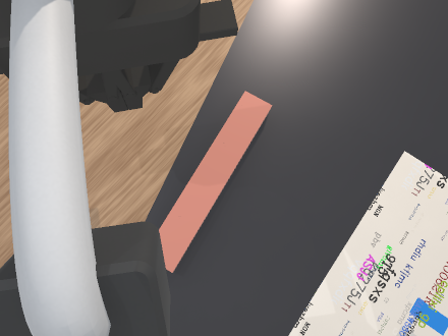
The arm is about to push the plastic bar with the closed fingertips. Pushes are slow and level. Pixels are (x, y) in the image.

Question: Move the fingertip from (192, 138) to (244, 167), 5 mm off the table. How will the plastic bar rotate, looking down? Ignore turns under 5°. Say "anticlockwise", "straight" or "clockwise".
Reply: clockwise
